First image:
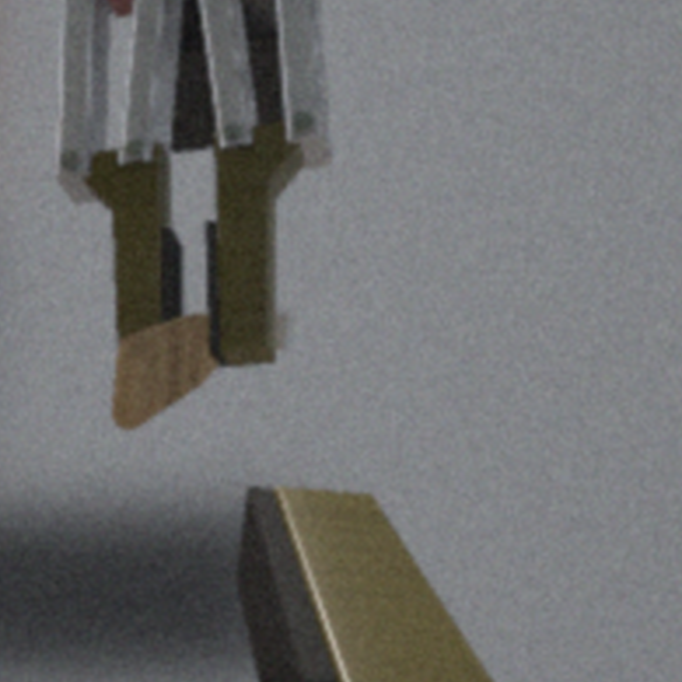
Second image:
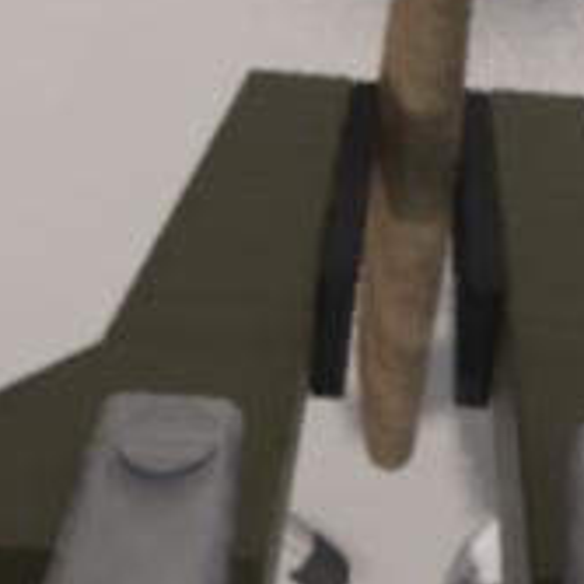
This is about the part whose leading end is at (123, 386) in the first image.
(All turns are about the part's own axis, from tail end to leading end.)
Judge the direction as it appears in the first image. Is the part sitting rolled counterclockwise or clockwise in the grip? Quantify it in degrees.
Clockwise, 13.3°

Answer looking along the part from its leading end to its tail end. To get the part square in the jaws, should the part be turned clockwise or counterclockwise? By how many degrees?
Counterclockwise, 13.3°

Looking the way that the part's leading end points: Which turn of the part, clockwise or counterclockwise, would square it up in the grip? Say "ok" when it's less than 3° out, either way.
Clockwise
